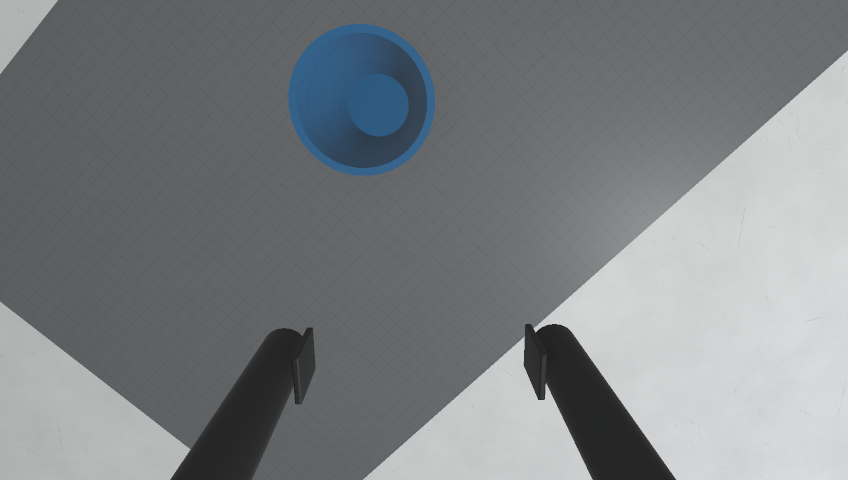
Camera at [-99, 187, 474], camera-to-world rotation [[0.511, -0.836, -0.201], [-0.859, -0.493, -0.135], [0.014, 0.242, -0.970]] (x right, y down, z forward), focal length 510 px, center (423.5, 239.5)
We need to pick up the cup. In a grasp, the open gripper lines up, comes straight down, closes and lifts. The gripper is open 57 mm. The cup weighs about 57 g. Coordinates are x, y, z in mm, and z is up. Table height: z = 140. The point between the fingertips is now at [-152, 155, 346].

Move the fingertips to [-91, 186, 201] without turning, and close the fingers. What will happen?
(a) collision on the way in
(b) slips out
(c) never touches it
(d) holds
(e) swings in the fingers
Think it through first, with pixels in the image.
Open fingertips: [371, 100] and [482, 99]
Their height above the table: 61 mm
Way in: clear.
The fingers overlap it by 43 mm from their tips.
Width at the pads: 7 mm
Once gripped, the pads press on it about 5° from head-on.
Weight: about 57 g
Center of mass: [372, 104], 28 mm horizontally from the middle of where it's gripped
The pads can hold that.
Answer: d

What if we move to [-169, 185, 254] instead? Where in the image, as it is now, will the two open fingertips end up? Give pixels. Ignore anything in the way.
[276, 255] and [404, 253]

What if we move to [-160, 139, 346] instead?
[351, 397] and [555, 394]

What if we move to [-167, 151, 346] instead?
[302, 397] and [507, 393]

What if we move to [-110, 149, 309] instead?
[414, 204] and [587, 202]
